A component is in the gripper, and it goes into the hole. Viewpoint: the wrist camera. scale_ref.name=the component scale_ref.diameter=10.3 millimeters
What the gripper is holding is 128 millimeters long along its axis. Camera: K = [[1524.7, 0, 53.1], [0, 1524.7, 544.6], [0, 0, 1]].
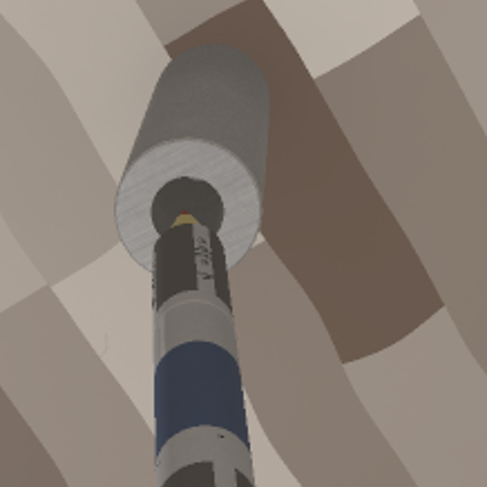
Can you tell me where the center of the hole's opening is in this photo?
[187, 212]
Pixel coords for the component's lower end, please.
[184, 213]
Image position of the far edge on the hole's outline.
[179, 247]
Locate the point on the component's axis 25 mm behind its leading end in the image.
[189, 277]
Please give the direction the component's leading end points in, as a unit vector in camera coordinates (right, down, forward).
[0.05, -0.53, 0.85]
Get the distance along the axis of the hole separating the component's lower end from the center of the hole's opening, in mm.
5
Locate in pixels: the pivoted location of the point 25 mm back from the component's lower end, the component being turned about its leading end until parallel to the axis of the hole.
[172, 267]
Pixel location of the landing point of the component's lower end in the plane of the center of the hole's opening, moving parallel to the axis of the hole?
[186, 204]
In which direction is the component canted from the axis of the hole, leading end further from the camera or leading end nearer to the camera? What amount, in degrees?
2.1° nearer
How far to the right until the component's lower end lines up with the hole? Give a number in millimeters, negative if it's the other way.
0
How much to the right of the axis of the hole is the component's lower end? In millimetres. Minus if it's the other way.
0
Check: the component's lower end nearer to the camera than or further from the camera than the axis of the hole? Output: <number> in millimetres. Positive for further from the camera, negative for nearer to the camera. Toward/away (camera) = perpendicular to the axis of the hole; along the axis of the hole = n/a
-1
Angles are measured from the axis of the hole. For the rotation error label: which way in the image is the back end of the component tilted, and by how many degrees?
Right, 5.9°
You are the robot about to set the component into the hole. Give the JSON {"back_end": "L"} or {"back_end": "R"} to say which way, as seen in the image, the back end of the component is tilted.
{"back_end": "R"}
